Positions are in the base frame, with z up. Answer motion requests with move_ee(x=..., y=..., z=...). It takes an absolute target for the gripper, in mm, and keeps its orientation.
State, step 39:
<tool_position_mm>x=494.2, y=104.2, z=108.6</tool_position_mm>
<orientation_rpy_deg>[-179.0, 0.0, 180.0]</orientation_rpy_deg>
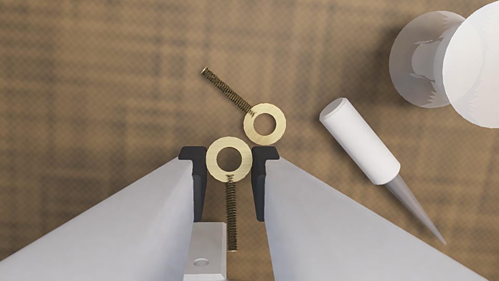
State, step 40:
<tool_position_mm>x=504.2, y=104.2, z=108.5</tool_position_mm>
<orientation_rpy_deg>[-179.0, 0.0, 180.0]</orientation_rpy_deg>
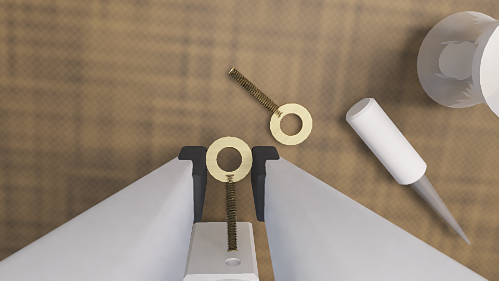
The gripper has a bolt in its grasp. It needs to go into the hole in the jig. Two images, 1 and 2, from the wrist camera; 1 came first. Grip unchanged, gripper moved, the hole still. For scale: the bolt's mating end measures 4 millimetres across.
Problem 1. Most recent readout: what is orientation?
[-179.0, 0.0, 180.0]
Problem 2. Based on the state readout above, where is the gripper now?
x=504.2, y=104.2, z=108.5
